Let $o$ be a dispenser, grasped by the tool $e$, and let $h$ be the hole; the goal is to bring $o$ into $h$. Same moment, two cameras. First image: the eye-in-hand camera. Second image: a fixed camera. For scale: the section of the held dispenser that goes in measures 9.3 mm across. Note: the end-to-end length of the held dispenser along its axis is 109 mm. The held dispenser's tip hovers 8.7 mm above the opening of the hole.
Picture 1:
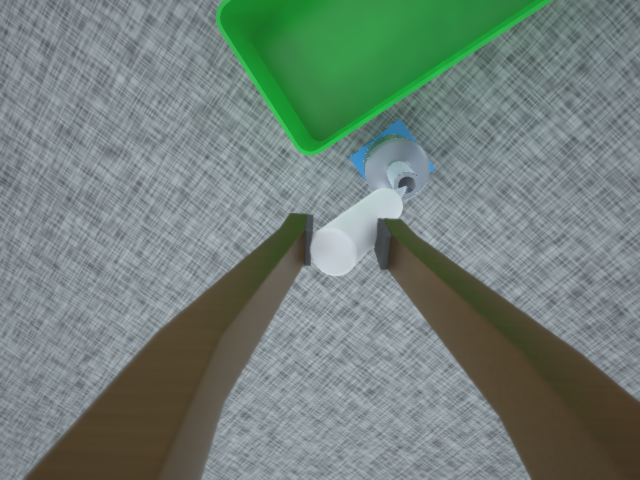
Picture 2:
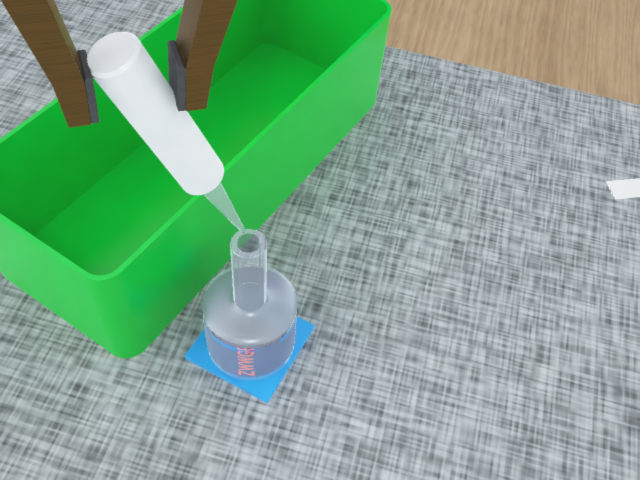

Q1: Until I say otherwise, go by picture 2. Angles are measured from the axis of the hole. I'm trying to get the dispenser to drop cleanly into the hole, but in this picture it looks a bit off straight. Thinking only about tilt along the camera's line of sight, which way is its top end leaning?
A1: Toward the camera
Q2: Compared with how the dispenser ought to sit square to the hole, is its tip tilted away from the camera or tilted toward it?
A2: Away from the camera
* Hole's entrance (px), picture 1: (406, 185)
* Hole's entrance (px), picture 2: (248, 242)
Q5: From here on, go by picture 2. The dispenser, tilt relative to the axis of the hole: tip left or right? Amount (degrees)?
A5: Right, 19°
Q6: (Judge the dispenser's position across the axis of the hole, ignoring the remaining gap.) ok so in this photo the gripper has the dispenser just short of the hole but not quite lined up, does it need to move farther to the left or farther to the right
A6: farther to the right
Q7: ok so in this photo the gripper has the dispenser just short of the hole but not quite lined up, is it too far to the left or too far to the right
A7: too far to the left
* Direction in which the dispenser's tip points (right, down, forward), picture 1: [0.42, -0.30, 0.86]
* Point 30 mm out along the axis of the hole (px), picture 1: (414, 196)
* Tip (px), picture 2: (243, 231)
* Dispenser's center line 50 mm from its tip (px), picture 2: (195, 166)
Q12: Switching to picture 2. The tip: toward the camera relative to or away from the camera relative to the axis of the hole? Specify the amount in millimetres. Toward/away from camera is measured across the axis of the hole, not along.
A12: 0 mm
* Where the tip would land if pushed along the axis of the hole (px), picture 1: (403, 184)
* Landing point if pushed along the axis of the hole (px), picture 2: (244, 243)
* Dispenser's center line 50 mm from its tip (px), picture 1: (381, 208)
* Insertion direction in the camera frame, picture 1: [0.09, -0.32, 0.94]
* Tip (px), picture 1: (405, 187)
